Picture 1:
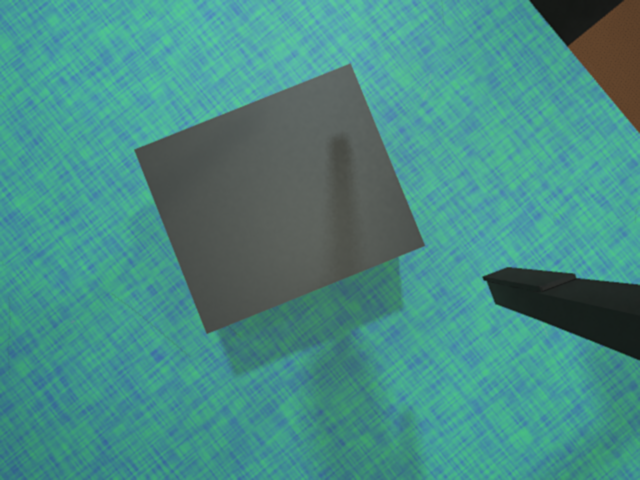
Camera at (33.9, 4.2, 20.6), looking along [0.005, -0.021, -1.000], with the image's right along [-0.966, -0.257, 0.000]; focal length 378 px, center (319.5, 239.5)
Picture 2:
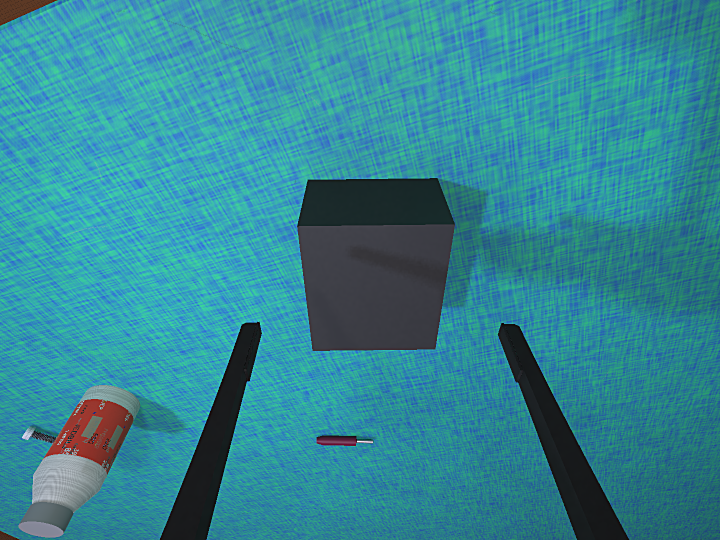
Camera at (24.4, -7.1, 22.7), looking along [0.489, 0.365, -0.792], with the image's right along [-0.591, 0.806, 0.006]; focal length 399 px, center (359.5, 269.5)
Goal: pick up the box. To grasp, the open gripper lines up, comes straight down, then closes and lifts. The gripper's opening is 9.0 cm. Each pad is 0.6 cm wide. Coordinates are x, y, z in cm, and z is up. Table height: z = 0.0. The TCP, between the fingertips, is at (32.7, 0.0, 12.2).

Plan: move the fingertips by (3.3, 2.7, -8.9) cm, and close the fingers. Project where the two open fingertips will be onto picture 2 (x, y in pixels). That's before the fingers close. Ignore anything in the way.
(301, 271) and (447, 272)

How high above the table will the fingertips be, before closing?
3.3 cm

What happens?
It's held firmly, and lifts cleanly.

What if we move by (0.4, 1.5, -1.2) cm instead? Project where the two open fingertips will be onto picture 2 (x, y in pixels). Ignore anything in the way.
(293, 326) and (507, 327)

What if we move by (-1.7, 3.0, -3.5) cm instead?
(352, 277) and (550, 279)

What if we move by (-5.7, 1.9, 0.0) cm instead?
(395, 250) and (670, 253)
